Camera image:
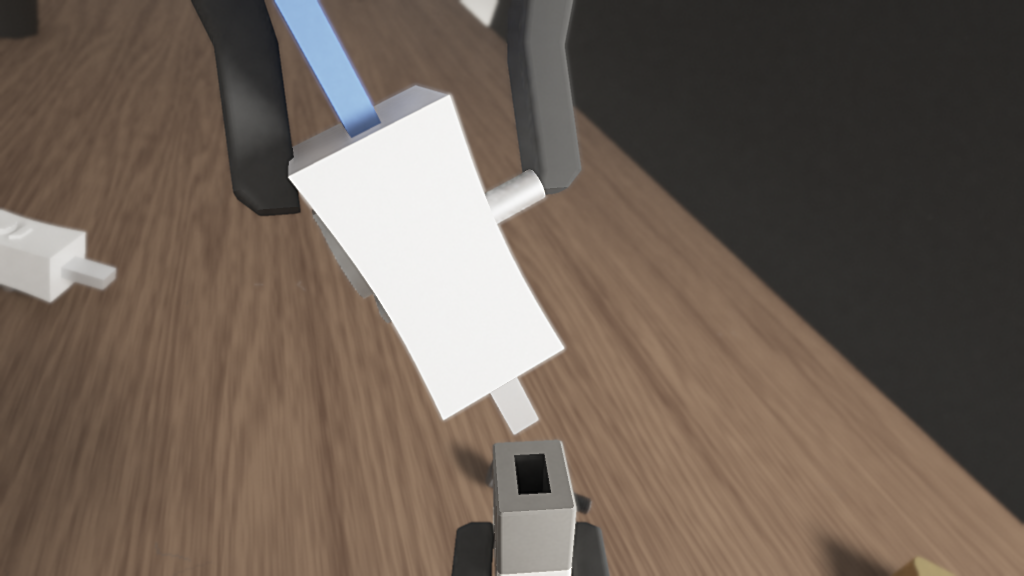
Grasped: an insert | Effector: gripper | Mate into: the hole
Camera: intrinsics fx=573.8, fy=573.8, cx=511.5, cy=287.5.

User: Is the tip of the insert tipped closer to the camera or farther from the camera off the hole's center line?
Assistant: farther
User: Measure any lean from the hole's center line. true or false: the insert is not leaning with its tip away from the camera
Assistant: false
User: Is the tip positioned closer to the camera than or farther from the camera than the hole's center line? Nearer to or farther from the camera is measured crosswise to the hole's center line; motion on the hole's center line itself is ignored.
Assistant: farther
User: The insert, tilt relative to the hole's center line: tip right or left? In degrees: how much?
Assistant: right, 23 degrees
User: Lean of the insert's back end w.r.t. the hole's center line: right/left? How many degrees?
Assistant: left, 23 degrees
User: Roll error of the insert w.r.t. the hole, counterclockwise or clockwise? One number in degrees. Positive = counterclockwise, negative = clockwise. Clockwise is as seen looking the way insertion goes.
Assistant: +16
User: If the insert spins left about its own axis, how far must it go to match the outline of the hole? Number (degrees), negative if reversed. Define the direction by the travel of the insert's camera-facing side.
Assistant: +16
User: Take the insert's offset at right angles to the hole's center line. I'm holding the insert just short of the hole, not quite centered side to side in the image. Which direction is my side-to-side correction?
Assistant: Rightward.
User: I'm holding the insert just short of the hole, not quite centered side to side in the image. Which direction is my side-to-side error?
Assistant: Leftward.
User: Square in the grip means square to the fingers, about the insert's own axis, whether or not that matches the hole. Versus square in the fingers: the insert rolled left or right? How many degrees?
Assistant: left, 1 degree
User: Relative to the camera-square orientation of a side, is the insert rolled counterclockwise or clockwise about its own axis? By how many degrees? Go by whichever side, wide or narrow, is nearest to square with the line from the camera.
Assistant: counterclockwise, 2 degrees
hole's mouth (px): (531, 473)
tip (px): (518, 413)
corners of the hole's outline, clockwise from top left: (513, 455), (544, 453), (551, 492), (518, 494)
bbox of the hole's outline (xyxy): [513, 453, 551, 494]
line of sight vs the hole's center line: 43 degrees
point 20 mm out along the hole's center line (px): (535, 368)
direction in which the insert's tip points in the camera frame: [0.38, 0.79, 0.48]
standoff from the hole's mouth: 11.2 mm
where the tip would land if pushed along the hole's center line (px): (517, 469)
